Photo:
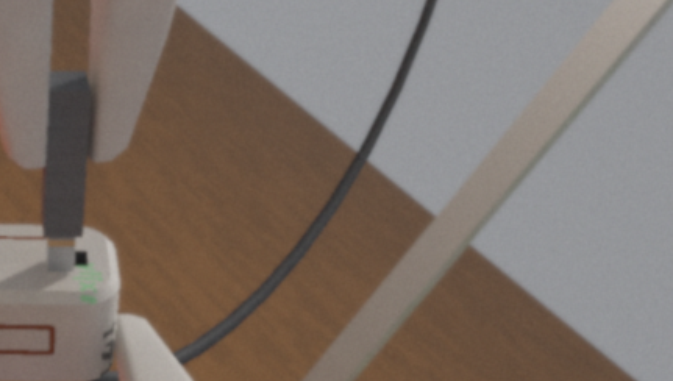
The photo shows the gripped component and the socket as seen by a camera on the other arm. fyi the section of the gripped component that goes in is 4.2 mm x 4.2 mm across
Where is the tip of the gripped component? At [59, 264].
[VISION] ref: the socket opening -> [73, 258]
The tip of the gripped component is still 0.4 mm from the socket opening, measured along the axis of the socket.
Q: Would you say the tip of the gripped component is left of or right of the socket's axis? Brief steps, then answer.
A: Tip at [59, 264], socket at [73, 258]
Gap along the axis ≈ 0.4 mm
Pushed straight in, it lands at [59, 266]
Its miss has a component of 13.8 px left
Scale that way ≈ 6.42 px/mm
Offset = 13.8 / 6.42 = 2.1 mm
Final answer: left

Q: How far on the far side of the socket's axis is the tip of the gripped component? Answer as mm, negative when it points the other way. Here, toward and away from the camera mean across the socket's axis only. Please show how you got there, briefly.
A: Tip at [59, 264], socket at [73, 258]
Gap along the axis ≈ 0.4 mm
Pushed straight in, it lands at [59, 266]
Its miss has a component of 9.0 px towards the camera
Scale that way ≈ 3.56 px/mm
Offset = 9.0 / 3.56 = 2.5 mm
Final answer: -2.5

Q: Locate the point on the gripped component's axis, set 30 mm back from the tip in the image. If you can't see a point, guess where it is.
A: [67, 85]

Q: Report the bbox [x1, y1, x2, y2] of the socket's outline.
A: [59, 250, 88, 266]

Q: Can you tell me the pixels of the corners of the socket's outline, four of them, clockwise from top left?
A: [59, 250], [87, 250], [88, 266], [60, 265]

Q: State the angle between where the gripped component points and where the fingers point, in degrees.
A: 0°

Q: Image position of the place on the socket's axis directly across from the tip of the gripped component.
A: [73, 255]

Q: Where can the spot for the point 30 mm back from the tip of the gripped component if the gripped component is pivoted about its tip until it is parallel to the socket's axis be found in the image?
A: [67, 85]

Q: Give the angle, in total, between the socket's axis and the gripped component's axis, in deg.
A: 0°
